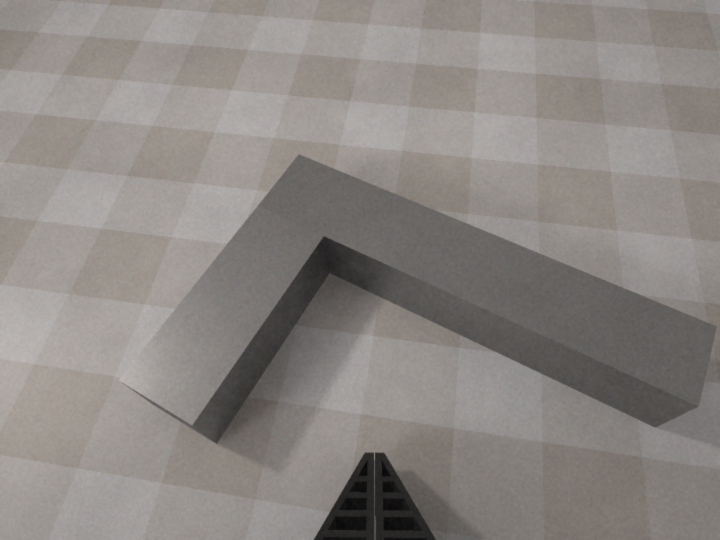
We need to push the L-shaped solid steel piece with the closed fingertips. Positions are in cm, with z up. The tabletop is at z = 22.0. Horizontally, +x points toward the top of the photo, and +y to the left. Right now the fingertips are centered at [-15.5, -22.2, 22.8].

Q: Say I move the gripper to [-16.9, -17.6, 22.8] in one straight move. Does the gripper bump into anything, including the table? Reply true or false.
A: false

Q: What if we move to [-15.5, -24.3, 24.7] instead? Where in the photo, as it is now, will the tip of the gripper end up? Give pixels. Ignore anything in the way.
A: [457, 443]

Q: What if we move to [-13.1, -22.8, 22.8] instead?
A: [393, 377]

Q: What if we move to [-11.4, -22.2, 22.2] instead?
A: [372, 334]
